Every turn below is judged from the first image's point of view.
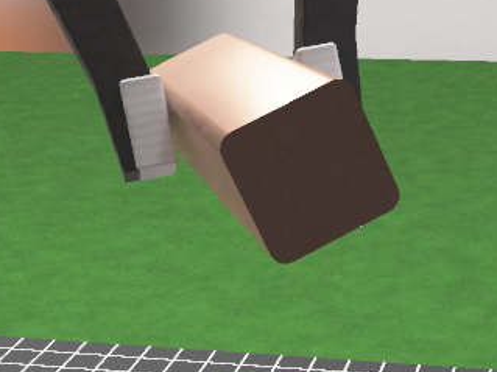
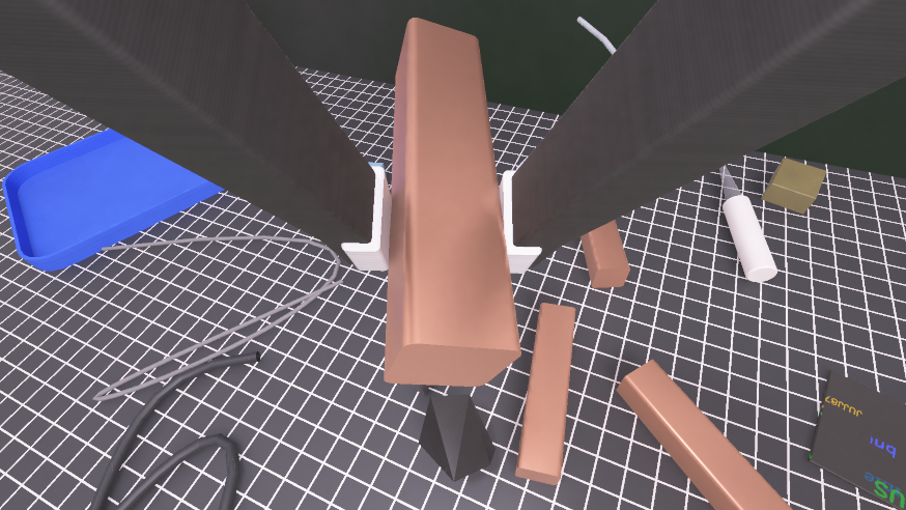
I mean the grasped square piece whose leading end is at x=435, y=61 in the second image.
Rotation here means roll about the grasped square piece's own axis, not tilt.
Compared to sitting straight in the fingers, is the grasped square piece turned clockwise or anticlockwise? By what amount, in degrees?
16.1 degrees anticlockwise
